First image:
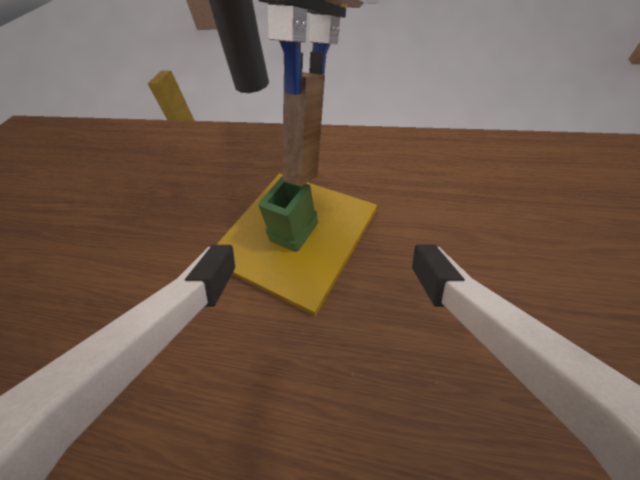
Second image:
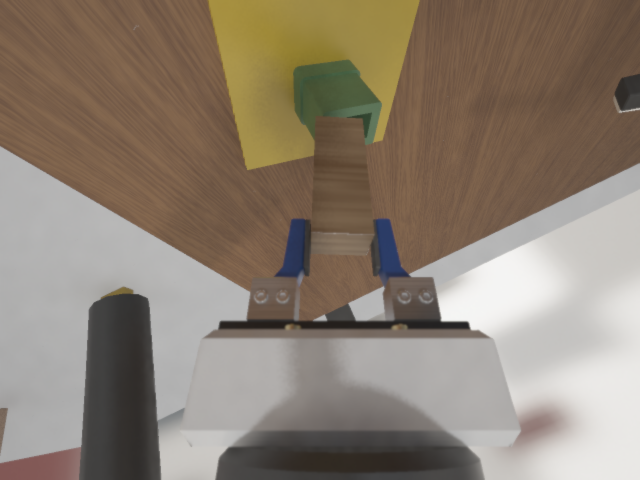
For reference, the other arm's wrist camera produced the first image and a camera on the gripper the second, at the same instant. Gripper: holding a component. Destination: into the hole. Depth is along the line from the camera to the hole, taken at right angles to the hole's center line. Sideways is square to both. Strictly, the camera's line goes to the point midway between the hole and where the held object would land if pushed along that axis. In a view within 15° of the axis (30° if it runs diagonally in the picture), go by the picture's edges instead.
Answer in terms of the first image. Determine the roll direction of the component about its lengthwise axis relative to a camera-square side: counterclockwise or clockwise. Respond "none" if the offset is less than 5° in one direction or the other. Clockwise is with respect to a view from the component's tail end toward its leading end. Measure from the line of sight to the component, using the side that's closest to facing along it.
Clockwise
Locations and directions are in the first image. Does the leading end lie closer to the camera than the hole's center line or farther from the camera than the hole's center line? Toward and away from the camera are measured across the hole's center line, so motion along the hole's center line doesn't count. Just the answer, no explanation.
Farther
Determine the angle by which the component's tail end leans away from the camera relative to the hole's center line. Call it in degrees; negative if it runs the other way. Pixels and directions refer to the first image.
18
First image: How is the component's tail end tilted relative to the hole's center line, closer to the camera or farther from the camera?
Farther
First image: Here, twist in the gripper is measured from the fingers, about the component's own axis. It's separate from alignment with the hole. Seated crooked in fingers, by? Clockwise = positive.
+4°
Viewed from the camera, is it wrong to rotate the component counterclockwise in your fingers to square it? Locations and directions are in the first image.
No
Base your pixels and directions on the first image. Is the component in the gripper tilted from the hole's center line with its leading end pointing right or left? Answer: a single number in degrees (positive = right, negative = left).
-13
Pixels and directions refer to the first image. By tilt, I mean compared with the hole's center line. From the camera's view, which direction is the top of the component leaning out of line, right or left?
Right
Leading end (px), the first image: (300,178)
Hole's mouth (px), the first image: (284,194)
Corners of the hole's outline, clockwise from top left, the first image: (284,181), (302,187), (285,208), (266,202)
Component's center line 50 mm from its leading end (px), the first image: (303,117)
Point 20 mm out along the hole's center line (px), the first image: (280,177)
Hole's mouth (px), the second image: (350,129)
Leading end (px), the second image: (337,130)
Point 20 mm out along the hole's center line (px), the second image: (363,148)
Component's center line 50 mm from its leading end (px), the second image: (339,195)
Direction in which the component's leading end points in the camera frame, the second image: [0.00, -0.84, 0.54]
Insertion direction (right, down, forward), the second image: [-0.37, -0.78, 0.50]
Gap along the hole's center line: 10.3 mm
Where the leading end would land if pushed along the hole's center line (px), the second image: (331,120)
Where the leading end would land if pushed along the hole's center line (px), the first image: (302,187)
